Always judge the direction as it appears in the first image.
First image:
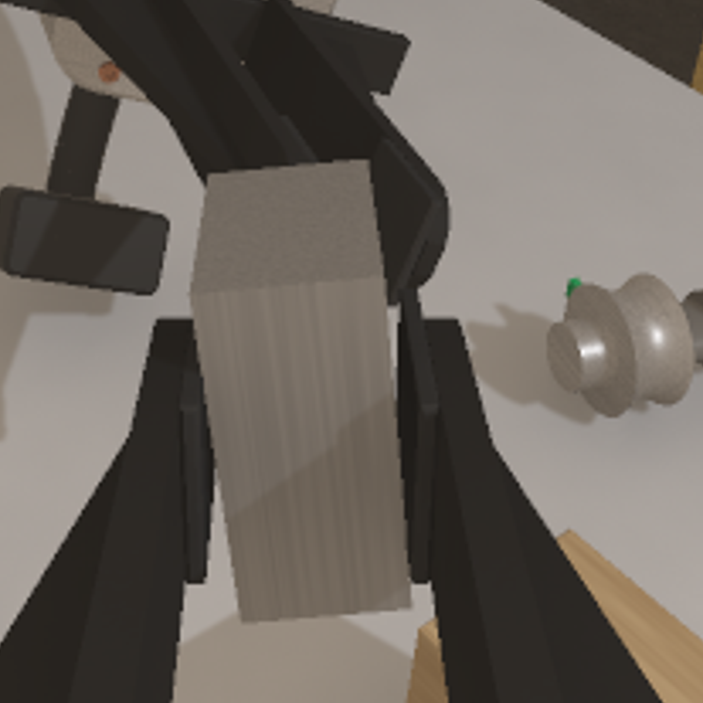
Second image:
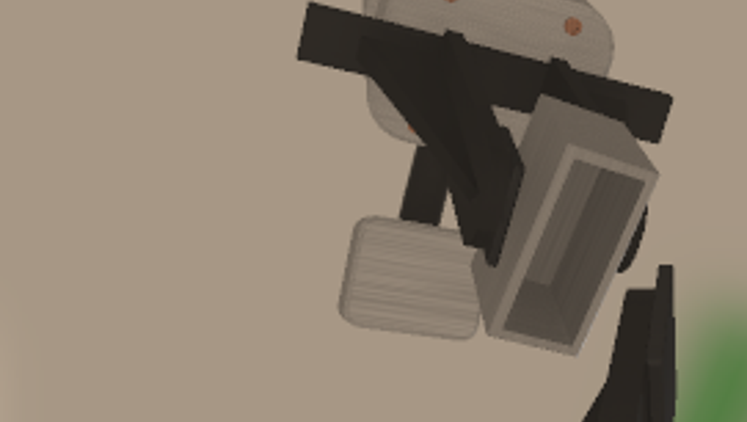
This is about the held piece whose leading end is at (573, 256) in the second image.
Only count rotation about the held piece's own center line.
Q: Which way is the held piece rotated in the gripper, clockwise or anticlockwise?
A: anticlockwise
